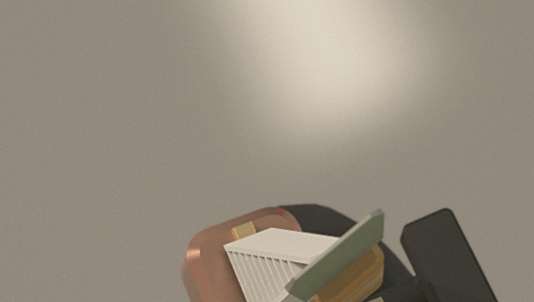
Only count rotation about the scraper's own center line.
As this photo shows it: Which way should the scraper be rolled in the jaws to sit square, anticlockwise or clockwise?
clockwise
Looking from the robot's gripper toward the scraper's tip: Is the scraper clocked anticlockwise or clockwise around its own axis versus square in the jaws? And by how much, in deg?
clockwise, 16°
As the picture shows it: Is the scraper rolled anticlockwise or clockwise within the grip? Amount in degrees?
anticlockwise, 16°
